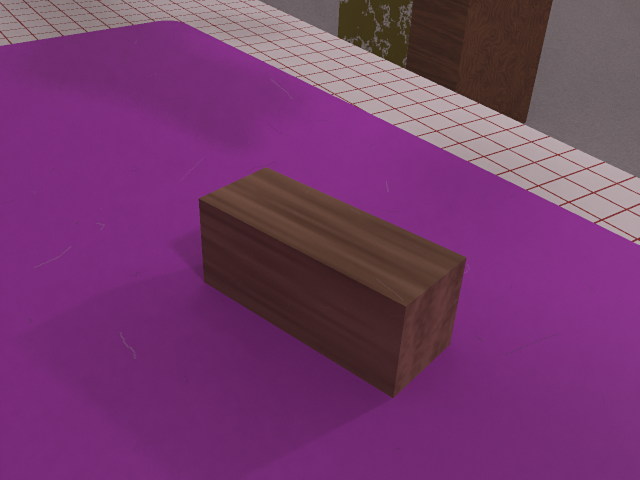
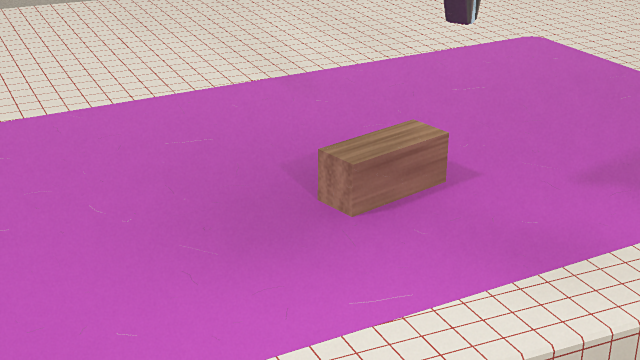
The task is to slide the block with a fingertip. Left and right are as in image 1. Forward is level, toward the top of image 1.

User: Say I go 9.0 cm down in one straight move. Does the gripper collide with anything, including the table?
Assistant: No
